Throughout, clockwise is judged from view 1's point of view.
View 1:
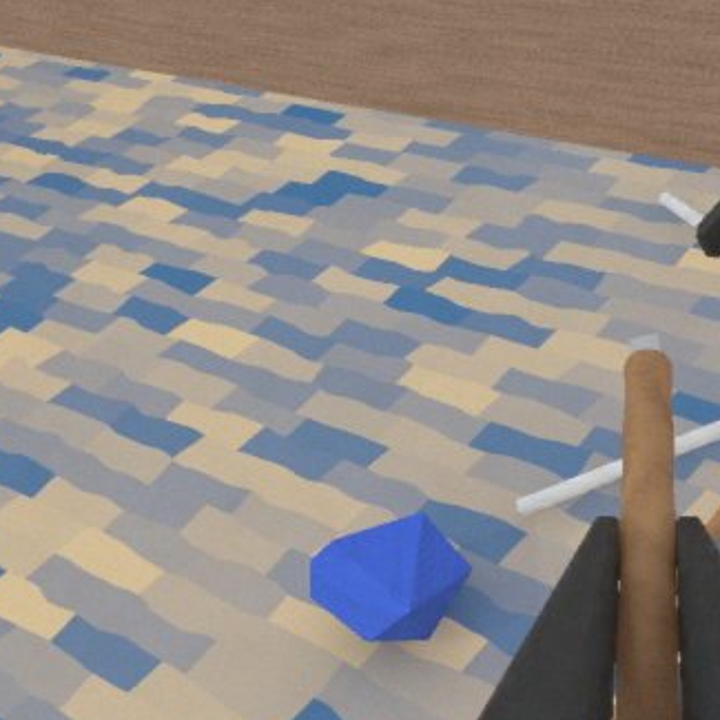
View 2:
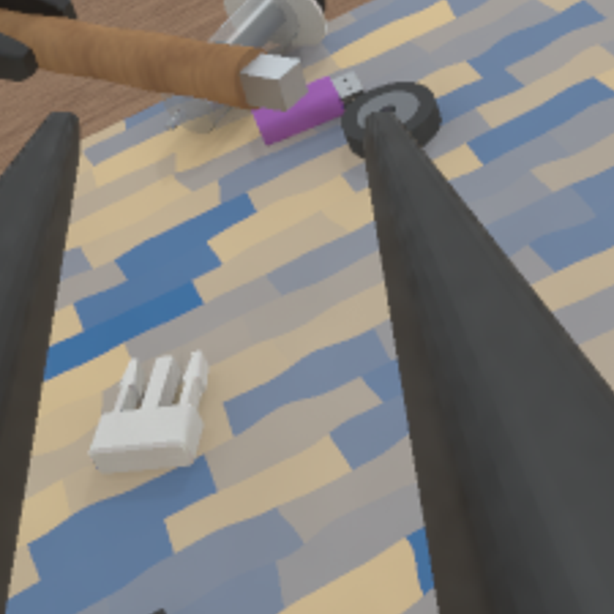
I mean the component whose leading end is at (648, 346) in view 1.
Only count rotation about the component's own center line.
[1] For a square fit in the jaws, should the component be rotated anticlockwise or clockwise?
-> Clockwise
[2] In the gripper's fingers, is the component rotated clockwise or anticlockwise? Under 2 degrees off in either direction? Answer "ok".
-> Anticlockwise
